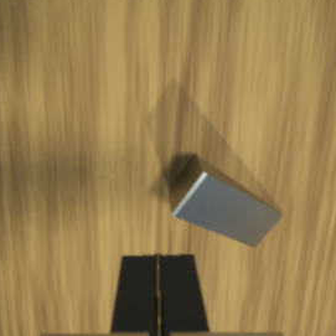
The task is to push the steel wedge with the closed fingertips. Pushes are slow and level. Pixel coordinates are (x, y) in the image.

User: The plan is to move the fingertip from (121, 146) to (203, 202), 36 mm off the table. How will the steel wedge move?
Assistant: It slides along with almost no turn.
